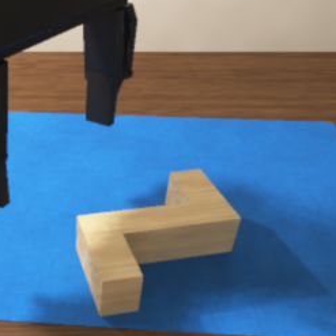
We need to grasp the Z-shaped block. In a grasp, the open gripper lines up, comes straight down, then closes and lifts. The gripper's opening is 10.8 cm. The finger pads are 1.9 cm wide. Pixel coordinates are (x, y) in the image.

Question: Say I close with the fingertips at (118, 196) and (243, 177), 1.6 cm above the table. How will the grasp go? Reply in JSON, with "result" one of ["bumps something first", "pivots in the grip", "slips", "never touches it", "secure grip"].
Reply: {"result": "secure grip"}
